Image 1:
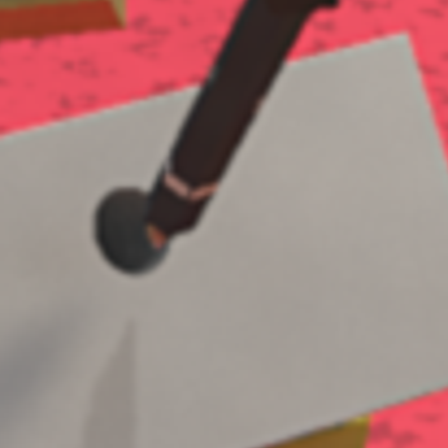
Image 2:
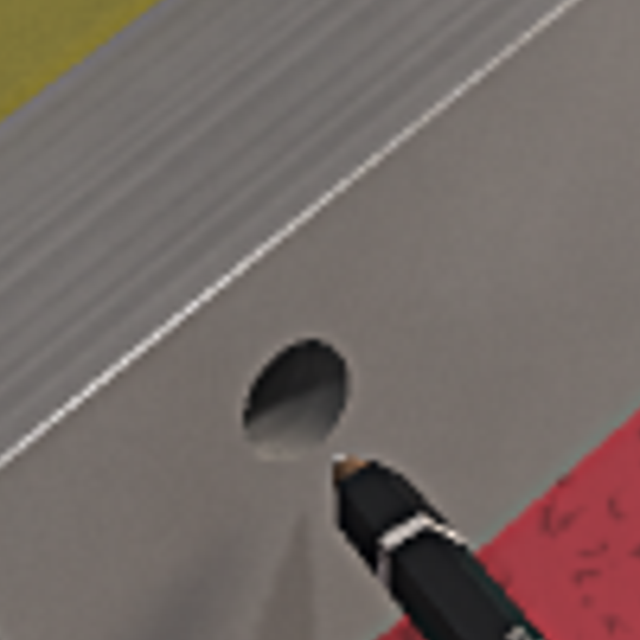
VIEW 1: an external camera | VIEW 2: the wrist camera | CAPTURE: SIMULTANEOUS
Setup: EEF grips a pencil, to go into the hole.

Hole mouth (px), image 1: (132, 231)
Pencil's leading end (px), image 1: (154, 243)
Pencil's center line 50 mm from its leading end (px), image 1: (241, 76)
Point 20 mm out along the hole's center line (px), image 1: (217, 200)
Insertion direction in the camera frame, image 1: [-0.42, 0.18, 0.89]
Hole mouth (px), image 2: (297, 401)
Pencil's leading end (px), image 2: (336, 458)
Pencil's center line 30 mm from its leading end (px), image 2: (444, 590)
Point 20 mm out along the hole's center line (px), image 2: (438, 495)
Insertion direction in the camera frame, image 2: [-0.67, -0.50, 0.54]
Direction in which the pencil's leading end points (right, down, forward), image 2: [-0.37, -0.48, 0.80]
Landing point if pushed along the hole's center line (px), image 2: (295, 430)
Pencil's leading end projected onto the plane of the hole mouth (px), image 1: (129, 252)
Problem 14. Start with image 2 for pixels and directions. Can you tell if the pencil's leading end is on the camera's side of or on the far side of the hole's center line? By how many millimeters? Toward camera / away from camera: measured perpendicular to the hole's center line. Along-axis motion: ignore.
Far side, 1.8 mm
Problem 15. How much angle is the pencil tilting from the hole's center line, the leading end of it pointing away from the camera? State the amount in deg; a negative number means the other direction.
22
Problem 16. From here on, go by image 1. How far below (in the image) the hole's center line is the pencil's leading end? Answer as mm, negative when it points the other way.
2.5
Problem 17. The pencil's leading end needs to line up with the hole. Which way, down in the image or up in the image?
Up
